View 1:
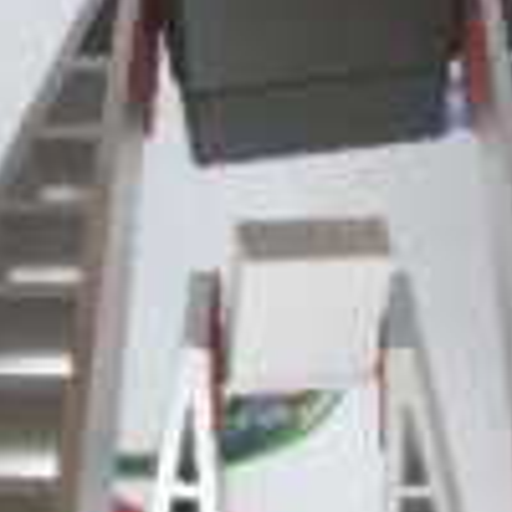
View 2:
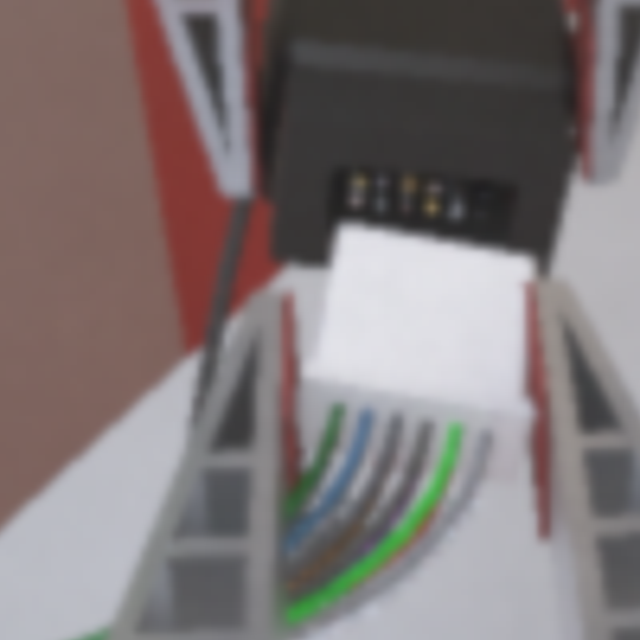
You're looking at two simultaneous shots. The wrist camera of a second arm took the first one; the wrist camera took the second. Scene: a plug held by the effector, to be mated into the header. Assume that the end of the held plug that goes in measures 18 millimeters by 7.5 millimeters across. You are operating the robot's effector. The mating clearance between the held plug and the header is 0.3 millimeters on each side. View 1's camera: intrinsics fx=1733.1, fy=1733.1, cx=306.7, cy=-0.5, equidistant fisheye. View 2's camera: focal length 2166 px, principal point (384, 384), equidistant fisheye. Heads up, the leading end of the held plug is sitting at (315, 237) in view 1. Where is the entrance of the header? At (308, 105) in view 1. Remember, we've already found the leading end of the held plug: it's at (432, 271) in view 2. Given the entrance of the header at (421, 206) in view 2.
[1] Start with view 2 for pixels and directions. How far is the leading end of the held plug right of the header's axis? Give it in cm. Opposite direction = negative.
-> 0.06
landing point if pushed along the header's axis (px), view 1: (313, 129)
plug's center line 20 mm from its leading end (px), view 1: (297, 358)
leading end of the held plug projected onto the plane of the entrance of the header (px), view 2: (425, 169)
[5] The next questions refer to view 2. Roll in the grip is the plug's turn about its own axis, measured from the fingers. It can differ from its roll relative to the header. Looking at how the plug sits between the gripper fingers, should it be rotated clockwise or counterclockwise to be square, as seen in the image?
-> Counterclockwise
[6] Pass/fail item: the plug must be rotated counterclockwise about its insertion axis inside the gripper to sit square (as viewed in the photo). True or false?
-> True
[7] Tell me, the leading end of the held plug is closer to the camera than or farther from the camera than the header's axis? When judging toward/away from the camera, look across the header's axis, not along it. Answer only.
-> closer
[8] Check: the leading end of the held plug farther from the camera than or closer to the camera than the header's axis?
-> closer
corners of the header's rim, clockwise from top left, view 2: (332, 164), (521, 183), (506, 247), (322, 229)
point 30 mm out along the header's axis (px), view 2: (434, 410)
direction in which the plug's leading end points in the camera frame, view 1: [0.11, -0.83, -0.55]
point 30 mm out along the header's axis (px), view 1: (313, 298)
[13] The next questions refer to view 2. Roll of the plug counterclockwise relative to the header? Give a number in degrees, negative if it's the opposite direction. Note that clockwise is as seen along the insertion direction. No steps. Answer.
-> -0.5
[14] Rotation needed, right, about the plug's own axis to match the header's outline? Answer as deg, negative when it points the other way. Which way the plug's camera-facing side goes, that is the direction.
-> -0.5
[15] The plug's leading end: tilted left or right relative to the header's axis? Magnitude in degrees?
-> right, 7.4°
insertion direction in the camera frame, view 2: [-0.03, -0.66, 0.75]
